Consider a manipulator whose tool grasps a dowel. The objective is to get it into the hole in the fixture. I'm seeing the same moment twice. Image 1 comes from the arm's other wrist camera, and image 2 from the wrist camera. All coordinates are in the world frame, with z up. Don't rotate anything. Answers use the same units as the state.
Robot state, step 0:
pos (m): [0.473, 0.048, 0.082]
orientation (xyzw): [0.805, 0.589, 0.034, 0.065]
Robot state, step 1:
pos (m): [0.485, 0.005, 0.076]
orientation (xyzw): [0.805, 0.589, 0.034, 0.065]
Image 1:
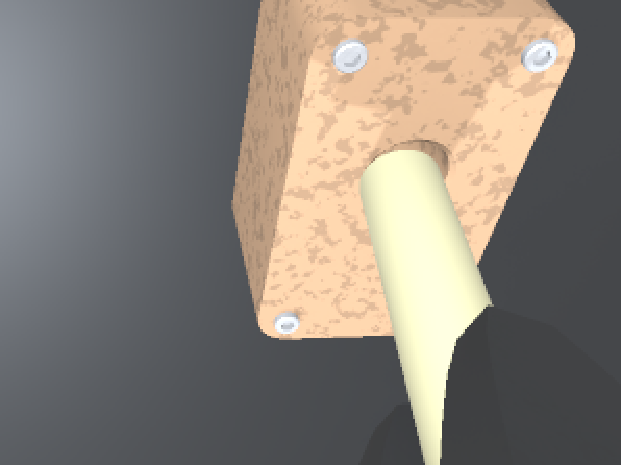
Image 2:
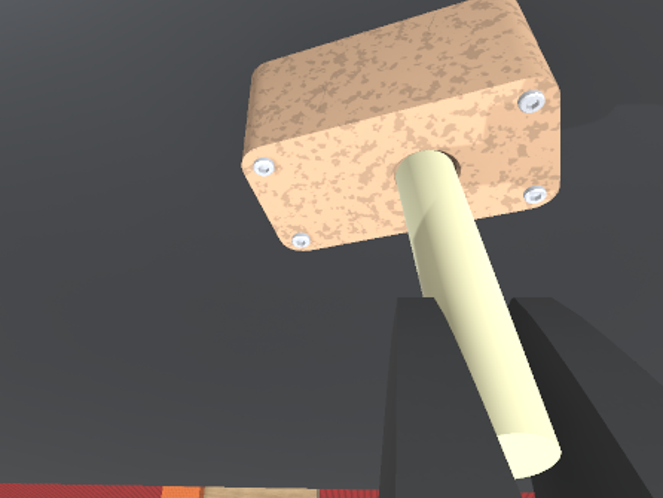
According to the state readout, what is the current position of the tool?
[0.485, 0.005, 0.076]

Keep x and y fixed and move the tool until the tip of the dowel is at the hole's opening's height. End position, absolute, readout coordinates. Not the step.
[0.485, 0.005, 0.075]
